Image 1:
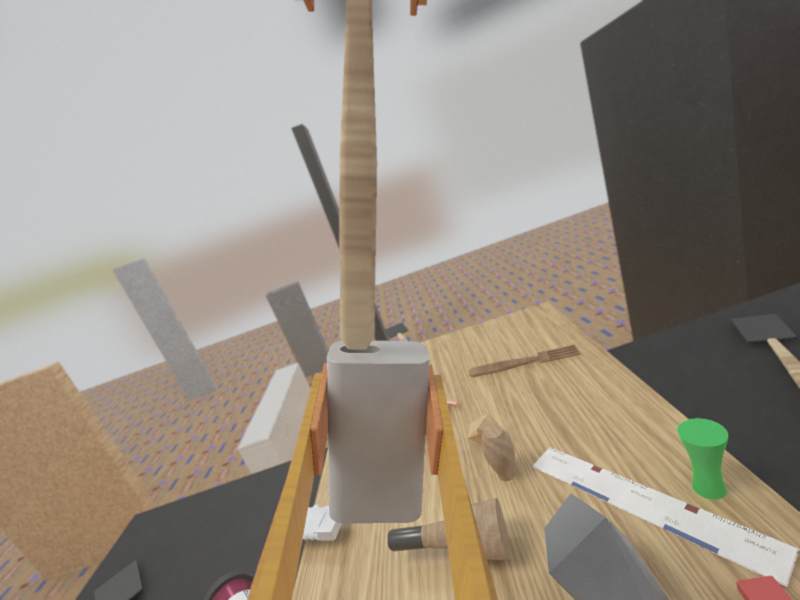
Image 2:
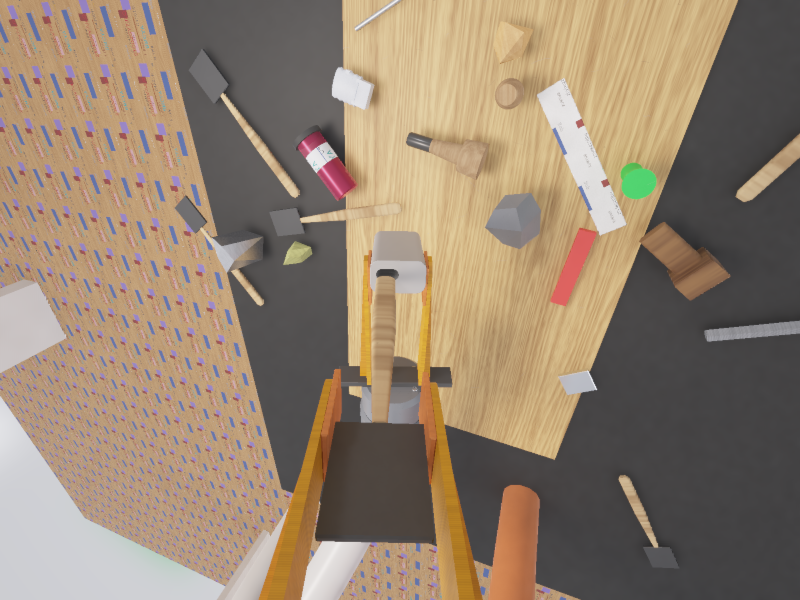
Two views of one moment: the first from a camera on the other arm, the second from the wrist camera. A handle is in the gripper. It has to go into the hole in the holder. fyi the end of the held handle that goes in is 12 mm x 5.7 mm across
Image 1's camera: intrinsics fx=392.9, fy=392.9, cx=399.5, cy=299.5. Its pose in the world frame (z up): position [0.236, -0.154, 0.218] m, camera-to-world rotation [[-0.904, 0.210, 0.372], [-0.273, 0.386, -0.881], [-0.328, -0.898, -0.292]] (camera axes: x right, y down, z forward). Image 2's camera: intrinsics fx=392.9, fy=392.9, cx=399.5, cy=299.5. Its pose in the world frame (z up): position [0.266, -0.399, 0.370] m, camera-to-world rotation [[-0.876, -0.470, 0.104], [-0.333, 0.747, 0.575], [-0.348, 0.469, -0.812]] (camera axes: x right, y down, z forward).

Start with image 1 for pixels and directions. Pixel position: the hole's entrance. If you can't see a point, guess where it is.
(360, 349)
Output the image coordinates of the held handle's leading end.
(357, 347)
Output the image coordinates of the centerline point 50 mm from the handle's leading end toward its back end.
(358, 201)
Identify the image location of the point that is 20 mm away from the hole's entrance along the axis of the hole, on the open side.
(360, 294)
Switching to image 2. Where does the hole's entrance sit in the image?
(387, 274)
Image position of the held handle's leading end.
(385, 278)
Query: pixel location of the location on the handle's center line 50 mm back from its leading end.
(384, 317)
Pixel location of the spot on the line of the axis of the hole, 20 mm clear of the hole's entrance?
(386, 288)
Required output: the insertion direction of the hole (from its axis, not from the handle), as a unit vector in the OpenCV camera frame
[-0.02, -0.45, 0.89]
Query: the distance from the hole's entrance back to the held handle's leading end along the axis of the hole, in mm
1.2 mm
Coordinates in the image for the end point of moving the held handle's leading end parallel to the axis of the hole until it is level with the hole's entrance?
(385, 277)
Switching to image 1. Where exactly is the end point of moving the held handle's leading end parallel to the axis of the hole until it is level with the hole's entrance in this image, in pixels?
(357, 351)
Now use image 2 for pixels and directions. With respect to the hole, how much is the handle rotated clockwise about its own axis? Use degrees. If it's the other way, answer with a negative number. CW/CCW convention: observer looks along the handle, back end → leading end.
2
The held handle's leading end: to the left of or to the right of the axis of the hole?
Left
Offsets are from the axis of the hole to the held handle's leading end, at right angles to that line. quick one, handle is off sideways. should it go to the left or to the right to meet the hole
to the right
